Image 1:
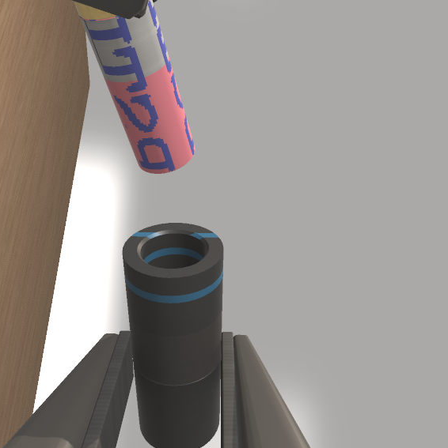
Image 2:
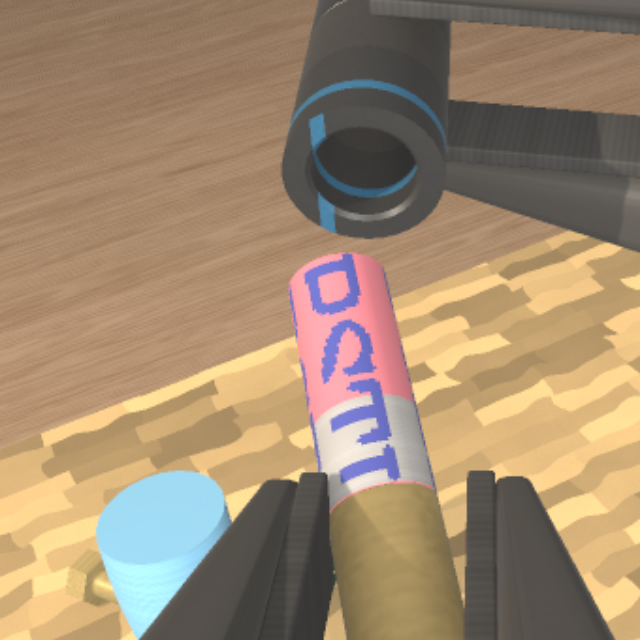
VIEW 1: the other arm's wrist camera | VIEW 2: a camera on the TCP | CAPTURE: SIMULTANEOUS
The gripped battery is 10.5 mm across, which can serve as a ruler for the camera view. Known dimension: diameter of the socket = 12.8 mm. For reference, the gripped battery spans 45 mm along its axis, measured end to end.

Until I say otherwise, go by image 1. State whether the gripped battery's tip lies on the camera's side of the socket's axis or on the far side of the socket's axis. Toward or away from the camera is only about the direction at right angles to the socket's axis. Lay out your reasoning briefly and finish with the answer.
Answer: Image 1: tip at (167, 156), socket at (173, 247)
Image 2: tip at (336, 281), socket at (363, 175)
Let g be the gap along the axis, d the offset away from image 1's camera, and s the offset to the right in image 1
s ≈ -0.5 mm
In image 1 it looks 16.3 mm out along the axis: 0.84 g + 0.54 d = 16.3
In image 2 it looks -1.4 mm across the axis (right is positive): -0.96 d - 0.27 s = -1.4
Solving: g = 18.4 mm, d = 1.6 mm
Answer: far side
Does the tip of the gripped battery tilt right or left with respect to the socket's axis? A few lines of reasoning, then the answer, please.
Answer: Tip at (167, 156)
20 mm back along its center line: (130, 51)
If it were straight, that would be at (162, 38)
The difference has a component of 31.1 px left
At about 6.54 px/mm, that's 31.1 / 6.54 = 4.8 mm
Its tail end leans asin(4.8 / 20) = 14° that way, so its tip points right
Answer: right
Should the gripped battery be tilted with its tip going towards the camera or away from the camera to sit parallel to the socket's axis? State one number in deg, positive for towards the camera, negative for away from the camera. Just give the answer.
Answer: 12
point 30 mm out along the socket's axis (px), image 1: (167, 94)
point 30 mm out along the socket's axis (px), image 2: (340, 352)
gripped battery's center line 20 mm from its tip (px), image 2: (369, 443)
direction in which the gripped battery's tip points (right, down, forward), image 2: [-0.24, -0.73, 0.63]
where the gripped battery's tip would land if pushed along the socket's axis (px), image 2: (351, 179)
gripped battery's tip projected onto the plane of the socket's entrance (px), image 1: (170, 243)
